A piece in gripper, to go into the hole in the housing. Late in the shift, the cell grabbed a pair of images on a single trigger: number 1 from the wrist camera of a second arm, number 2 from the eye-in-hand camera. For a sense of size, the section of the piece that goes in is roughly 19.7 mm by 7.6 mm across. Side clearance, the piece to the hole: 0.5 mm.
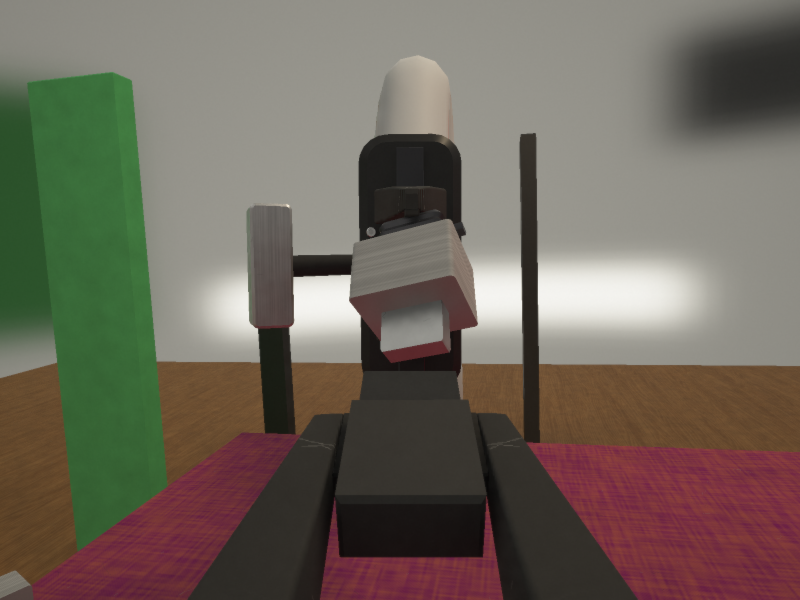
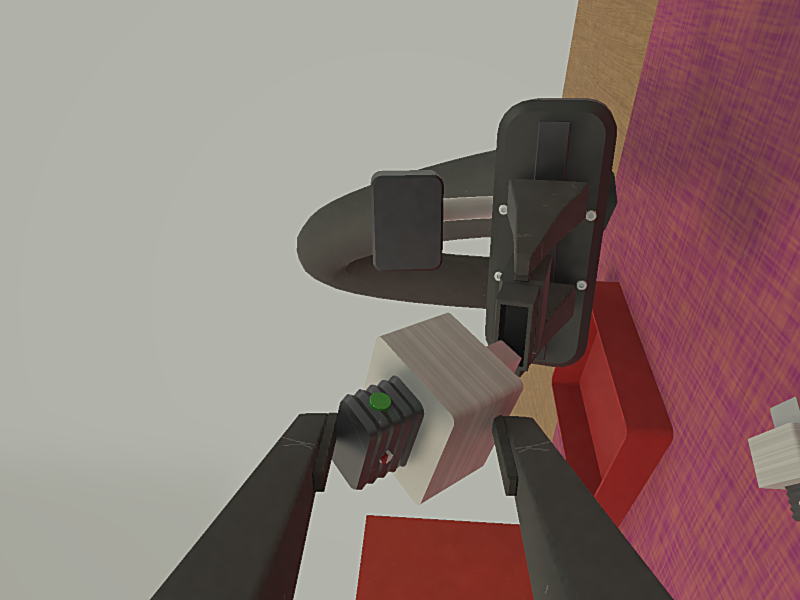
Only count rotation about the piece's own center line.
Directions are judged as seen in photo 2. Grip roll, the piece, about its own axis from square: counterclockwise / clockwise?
clockwise
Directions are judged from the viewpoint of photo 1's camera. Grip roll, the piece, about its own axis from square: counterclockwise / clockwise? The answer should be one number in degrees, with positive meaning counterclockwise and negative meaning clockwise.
20
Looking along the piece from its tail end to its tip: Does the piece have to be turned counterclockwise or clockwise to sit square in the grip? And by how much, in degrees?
counterclockwise, 20°
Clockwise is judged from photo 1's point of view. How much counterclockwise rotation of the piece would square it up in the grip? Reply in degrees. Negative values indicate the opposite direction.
-20
